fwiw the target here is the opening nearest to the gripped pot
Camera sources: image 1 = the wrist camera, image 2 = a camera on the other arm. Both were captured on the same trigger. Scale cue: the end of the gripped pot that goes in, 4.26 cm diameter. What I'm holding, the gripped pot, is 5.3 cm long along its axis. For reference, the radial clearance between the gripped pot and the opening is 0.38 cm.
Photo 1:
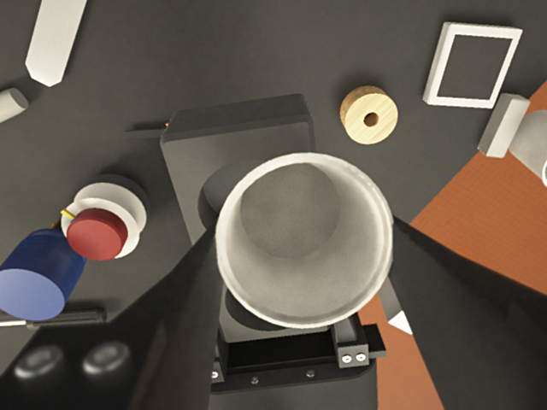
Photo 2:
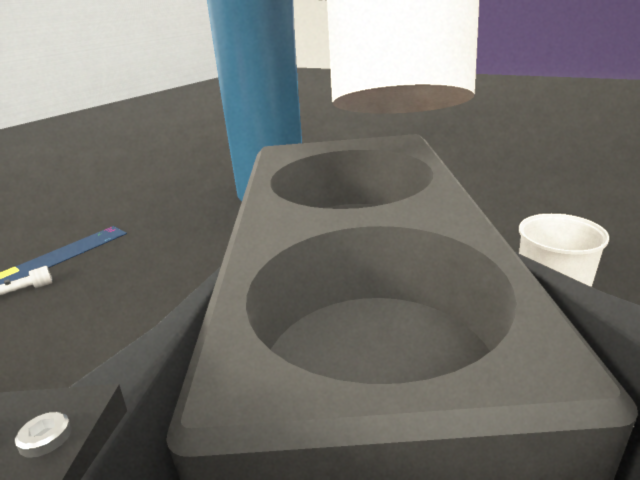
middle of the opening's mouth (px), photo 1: [252, 208]
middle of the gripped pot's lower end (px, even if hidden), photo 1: [290, 209]
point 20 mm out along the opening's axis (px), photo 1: [251, 234]
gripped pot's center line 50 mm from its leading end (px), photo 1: [304, 241]
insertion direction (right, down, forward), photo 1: [-0.04, -0.54, 0.84]
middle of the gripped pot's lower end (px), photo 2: [401, 101]
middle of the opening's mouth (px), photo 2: [350, 174]
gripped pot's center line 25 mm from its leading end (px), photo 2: [401, 16]
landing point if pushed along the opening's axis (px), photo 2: [401, 160]
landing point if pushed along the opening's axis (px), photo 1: [287, 186]
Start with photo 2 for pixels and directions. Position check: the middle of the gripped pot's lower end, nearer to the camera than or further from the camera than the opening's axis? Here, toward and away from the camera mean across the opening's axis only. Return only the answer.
further
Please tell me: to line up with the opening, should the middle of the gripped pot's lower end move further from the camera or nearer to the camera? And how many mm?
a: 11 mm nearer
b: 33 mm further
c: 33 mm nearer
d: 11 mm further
a
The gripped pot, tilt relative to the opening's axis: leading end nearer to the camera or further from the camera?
nearer
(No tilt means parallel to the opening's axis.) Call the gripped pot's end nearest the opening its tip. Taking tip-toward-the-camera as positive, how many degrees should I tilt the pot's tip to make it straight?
-23.1 degrees
